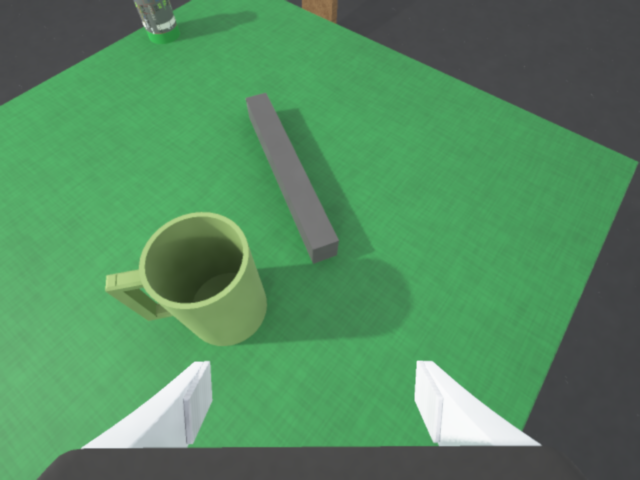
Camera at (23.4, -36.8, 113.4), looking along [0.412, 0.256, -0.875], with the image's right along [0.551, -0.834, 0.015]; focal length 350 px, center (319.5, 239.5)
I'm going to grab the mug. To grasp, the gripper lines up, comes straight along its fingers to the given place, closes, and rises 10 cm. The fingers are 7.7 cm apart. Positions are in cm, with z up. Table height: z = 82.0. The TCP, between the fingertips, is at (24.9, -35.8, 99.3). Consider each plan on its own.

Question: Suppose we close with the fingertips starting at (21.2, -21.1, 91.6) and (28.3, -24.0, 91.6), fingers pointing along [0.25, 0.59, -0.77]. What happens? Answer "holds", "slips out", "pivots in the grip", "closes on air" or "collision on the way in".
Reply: holds

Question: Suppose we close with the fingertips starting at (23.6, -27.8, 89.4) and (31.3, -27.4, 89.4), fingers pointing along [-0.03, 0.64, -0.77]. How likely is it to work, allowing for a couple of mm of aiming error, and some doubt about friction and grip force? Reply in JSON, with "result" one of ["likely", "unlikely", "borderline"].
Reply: {"result": "unlikely"}

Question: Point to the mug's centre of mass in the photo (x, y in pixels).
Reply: (207, 290)

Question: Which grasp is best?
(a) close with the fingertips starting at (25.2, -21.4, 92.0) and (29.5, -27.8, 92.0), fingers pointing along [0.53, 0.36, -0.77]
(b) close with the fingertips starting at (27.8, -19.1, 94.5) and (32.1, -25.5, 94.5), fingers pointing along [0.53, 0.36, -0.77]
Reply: (a)

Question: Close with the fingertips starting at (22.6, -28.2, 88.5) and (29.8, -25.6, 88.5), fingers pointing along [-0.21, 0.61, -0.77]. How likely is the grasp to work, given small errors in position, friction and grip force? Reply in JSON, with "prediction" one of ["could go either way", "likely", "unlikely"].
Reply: {"prediction": "unlikely"}

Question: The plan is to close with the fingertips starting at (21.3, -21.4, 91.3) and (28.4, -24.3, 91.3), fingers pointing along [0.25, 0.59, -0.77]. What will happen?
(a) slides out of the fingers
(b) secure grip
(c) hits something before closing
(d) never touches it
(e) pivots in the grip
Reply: b

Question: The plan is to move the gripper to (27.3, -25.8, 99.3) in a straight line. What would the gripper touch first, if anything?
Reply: Nothing

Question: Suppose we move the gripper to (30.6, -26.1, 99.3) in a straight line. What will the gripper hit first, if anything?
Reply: Nothing
